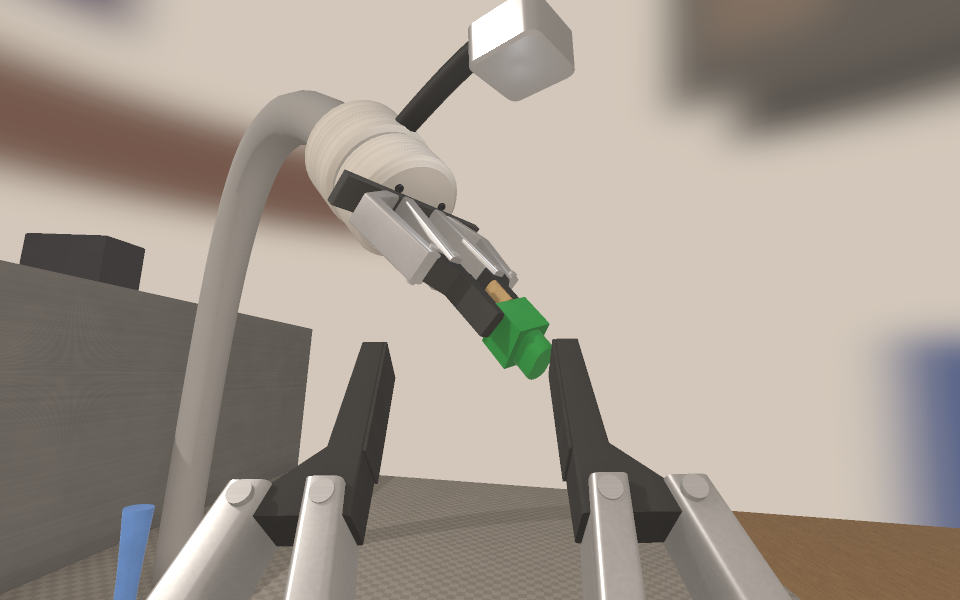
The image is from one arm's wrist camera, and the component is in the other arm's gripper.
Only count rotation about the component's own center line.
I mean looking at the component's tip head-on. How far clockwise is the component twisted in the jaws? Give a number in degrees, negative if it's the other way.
-25

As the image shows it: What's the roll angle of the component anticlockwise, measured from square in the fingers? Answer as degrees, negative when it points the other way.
25
